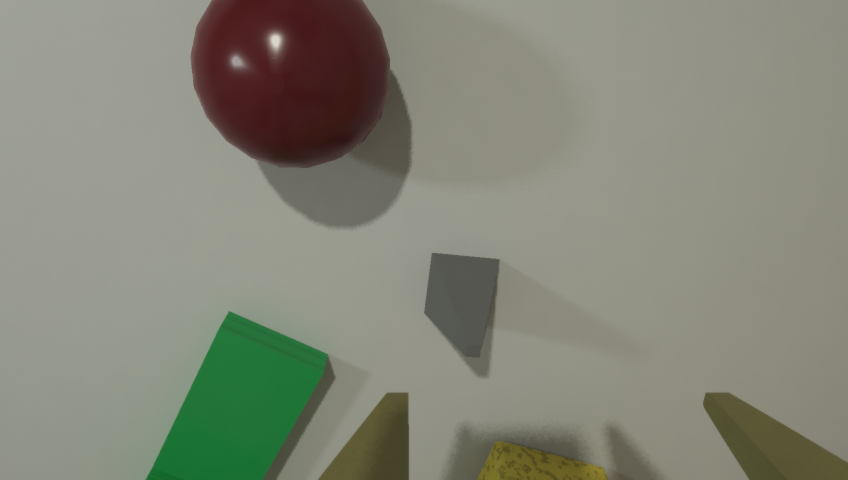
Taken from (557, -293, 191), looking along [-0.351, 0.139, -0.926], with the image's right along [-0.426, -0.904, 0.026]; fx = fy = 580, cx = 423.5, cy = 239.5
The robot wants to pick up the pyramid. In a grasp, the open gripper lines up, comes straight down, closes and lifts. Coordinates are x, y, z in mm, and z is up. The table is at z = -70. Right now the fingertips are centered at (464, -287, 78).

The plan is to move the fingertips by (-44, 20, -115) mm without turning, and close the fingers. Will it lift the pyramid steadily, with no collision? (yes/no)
yes
